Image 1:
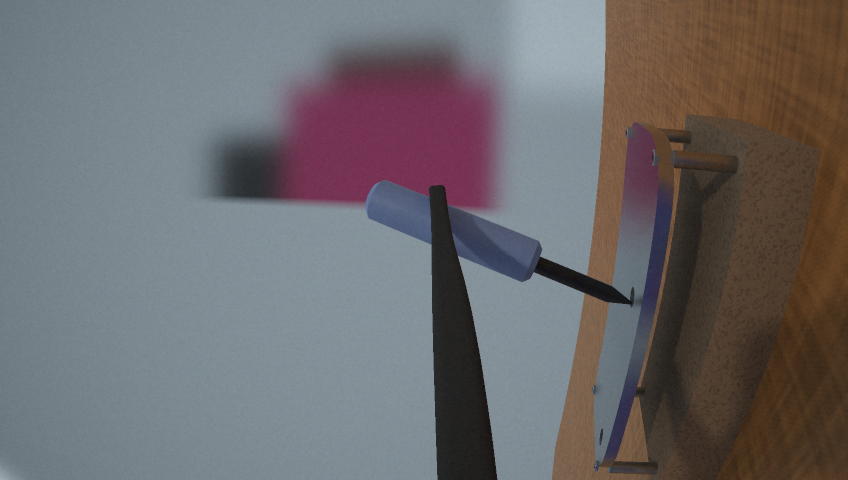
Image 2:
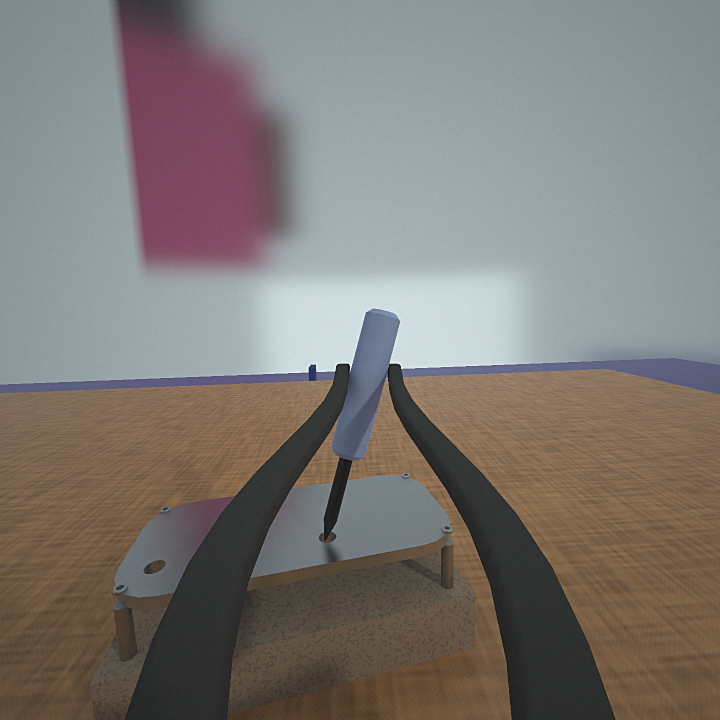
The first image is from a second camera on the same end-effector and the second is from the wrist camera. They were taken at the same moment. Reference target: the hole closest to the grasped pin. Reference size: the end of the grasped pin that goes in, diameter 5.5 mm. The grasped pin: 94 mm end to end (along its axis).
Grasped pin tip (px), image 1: (631, 303)
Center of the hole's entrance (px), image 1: (632, 297)
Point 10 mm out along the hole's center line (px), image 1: (602, 295)
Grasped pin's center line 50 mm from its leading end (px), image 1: (491, 245)
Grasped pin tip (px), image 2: (325, 539)
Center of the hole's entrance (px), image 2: (327, 536)
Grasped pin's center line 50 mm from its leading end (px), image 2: (356, 417)
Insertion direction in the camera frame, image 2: [0.03, 0.99, 0.13]
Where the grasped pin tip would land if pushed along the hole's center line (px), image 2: (325, 540)
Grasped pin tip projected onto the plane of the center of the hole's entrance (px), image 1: (632, 303)

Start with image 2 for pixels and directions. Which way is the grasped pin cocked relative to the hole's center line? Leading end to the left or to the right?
Left

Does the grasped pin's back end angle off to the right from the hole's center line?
Yes

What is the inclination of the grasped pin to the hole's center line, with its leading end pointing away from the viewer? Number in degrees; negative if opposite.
-6.3

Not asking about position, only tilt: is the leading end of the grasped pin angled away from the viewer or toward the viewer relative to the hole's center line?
Toward

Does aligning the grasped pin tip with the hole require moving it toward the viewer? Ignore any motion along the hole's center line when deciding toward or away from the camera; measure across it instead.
No

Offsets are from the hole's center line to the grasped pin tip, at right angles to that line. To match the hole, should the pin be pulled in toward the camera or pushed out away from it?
Pushed out

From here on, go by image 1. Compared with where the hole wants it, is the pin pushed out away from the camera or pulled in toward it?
Pulled in

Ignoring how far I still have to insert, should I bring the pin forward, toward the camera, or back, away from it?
I should bring it back.

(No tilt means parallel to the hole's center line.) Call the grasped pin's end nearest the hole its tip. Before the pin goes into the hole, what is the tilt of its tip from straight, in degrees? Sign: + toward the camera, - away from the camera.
-4.6°

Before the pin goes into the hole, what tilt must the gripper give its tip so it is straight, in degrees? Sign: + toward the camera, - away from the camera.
+4.6°
